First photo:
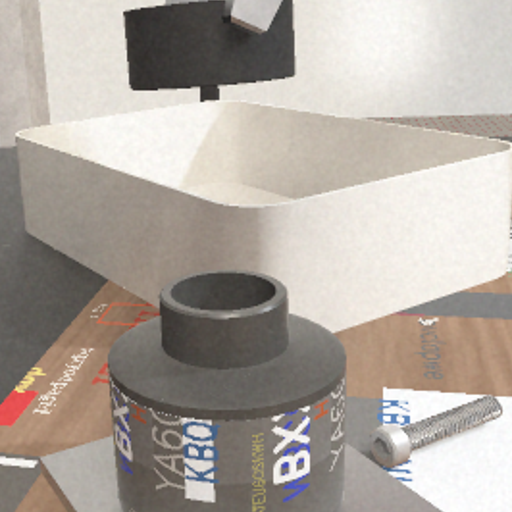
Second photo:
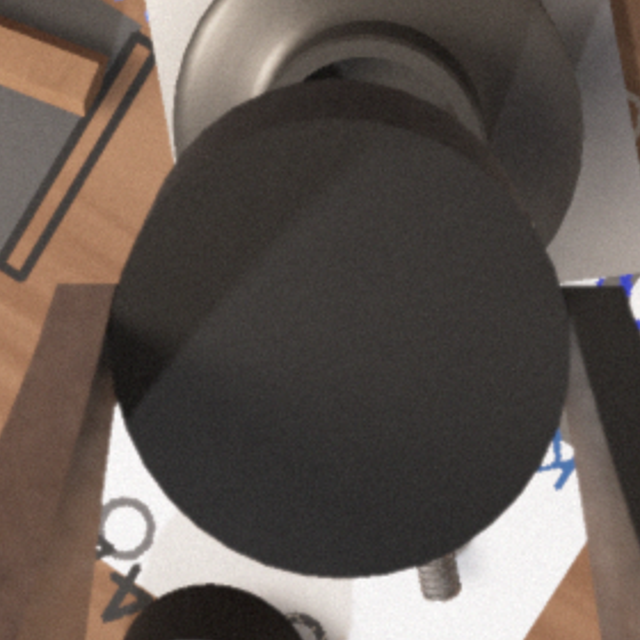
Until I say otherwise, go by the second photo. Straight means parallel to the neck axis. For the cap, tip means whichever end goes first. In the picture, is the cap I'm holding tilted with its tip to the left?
Yes
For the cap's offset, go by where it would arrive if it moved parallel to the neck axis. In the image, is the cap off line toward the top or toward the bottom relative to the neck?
Toward the top
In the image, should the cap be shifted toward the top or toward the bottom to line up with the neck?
Toward the bottom
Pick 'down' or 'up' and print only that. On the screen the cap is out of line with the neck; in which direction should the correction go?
down
